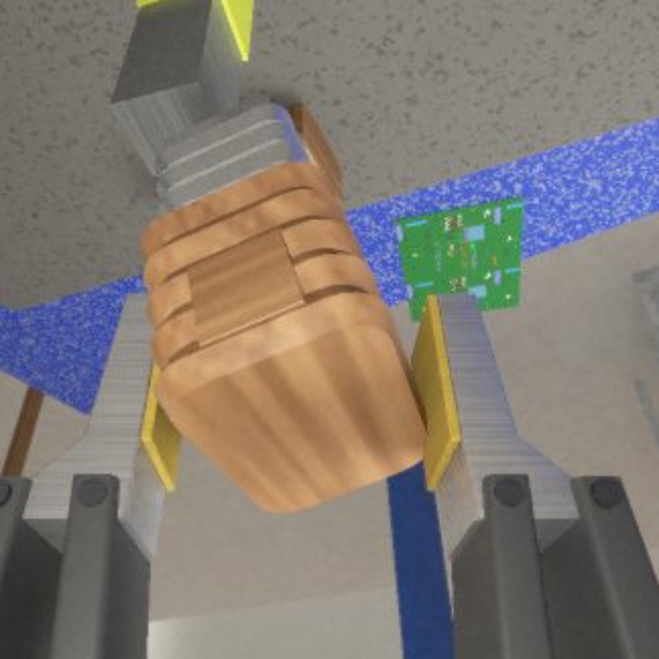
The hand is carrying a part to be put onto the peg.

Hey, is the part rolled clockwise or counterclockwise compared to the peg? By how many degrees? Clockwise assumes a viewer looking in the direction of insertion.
3.2° counterclockwise
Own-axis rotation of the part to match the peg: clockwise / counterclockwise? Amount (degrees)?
3.2° clockwise
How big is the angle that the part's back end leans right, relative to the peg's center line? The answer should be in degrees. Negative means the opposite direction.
11.8
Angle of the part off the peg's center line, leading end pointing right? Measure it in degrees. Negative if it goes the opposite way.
-11.8
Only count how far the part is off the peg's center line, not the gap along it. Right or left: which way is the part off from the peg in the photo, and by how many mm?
Right, 18.1 mm
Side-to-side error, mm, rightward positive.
18.1 mm
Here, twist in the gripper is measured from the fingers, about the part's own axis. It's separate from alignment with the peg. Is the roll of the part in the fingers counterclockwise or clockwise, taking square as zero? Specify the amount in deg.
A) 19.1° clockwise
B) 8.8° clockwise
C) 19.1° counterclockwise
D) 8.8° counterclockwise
C
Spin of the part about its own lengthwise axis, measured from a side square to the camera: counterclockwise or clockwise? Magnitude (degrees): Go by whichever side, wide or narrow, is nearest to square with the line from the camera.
9.4° counterclockwise
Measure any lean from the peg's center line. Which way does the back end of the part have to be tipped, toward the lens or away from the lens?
Away from the lens
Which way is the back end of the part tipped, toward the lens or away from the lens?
Toward the lens
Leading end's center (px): (235, 160)
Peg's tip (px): (173, 132)
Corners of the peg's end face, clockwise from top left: (109, 104), (197, 81), (232, 158), (152, 176)
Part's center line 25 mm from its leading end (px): (252, 215)
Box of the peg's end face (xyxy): [109, 81, 232, 176]
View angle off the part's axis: 33.8°
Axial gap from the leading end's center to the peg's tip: 8.6 mm
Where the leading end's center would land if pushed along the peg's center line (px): (237, 141)
